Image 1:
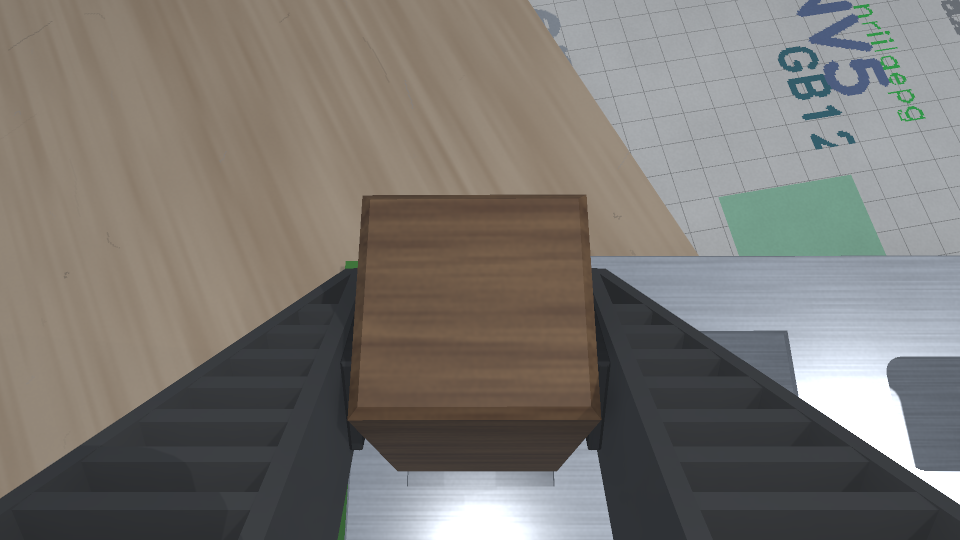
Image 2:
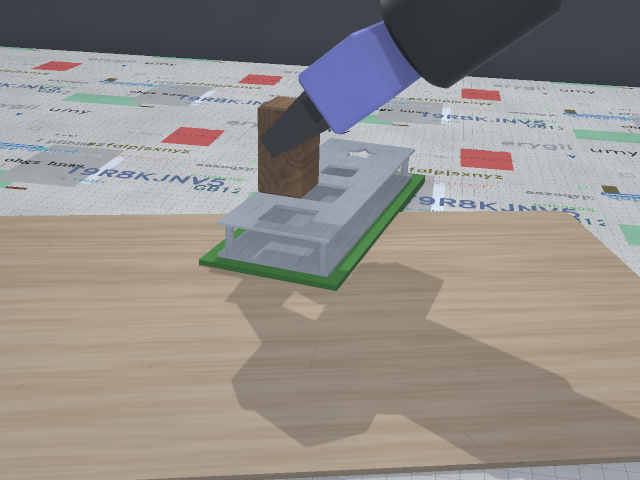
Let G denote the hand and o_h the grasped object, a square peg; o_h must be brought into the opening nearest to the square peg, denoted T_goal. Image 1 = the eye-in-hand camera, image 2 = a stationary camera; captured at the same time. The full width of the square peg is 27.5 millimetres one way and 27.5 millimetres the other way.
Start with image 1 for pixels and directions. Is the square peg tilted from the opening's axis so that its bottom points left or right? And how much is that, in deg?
0 degrees
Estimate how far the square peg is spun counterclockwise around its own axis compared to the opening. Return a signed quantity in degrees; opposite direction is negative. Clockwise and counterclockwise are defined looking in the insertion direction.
0
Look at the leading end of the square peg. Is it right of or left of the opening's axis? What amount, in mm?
0.7 mm left
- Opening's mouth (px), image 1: (480, 412)
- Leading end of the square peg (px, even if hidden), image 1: (477, 393)
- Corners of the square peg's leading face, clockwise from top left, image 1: (410, 327), (543, 327), (549, 465), (405, 465)
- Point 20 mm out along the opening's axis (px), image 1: (480, 390)
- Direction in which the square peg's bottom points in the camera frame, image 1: [0.01, 0.37, 0.93]
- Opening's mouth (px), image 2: (288, 215)
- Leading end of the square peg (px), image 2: (288, 189)
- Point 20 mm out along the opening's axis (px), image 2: (289, 183)
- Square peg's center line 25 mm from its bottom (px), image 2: (289, 148)
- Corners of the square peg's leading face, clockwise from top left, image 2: (260, 192), (277, 179), (315, 185), (300, 198)
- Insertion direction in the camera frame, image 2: [-0.03, 0.92, 0.39]
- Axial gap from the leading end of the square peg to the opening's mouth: 17.0 mm
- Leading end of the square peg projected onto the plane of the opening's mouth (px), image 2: (288, 215)
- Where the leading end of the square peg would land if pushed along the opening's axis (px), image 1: (477, 411)
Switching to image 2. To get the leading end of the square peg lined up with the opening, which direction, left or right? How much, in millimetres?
0.4 mm right
